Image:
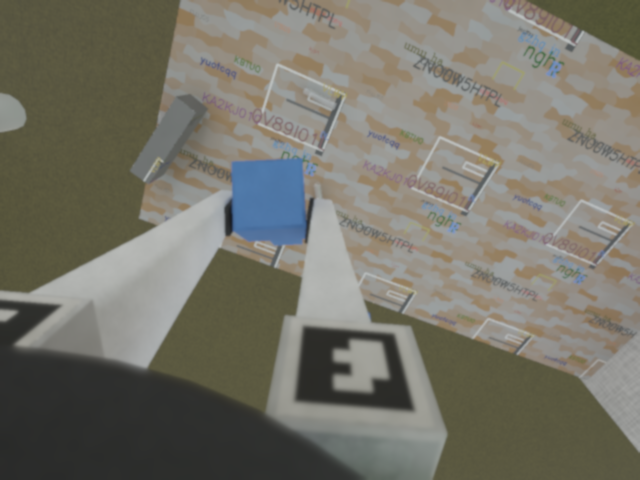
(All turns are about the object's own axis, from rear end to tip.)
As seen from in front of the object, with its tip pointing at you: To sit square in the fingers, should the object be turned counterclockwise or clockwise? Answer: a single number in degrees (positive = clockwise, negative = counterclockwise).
-8
